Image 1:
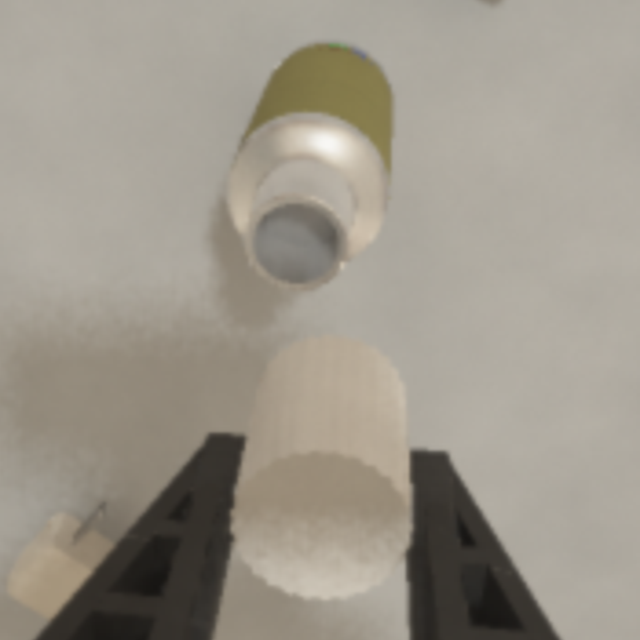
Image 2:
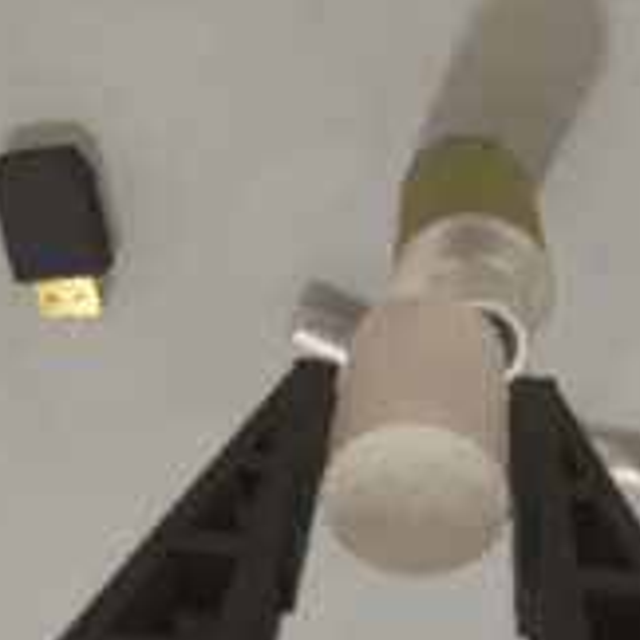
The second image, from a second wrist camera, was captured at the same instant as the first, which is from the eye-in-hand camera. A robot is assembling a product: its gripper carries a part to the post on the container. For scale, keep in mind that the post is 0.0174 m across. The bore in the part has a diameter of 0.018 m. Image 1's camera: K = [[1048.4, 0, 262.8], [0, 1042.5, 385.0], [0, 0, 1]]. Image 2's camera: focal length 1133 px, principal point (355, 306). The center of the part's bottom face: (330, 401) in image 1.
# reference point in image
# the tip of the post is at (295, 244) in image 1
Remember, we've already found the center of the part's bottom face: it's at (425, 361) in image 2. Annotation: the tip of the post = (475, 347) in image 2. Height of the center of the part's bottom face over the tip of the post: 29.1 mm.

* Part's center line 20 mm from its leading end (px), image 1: (324, 475)
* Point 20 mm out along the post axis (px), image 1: (282, 298)
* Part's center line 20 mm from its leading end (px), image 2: (419, 444)
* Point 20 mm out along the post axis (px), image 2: (478, 406)
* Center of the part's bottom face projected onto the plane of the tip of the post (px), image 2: (428, 279)
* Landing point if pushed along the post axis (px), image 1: (342, 310)
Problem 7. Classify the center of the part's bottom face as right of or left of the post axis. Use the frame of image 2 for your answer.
Left
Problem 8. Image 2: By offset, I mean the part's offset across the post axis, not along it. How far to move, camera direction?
12.3 mm away from the camera.
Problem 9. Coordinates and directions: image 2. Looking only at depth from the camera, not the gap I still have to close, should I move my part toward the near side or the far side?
Toward the far side.
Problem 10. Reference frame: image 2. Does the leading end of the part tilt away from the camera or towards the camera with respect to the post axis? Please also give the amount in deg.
3° towards
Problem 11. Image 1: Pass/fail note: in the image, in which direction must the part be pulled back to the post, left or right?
Left
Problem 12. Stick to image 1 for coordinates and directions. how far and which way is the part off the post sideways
9.6 mm right
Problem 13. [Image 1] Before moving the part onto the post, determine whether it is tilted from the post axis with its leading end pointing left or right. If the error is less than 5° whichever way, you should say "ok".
ok
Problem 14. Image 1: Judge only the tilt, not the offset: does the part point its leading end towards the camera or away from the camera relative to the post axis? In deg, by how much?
4° away
